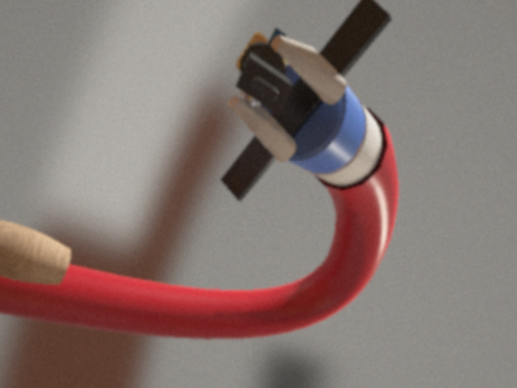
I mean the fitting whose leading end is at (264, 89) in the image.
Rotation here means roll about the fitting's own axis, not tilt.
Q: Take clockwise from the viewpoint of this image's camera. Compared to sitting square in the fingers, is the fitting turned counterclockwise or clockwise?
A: counterclockwise

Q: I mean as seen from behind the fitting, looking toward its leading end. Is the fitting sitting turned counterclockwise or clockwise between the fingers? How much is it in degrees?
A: 11° clockwise
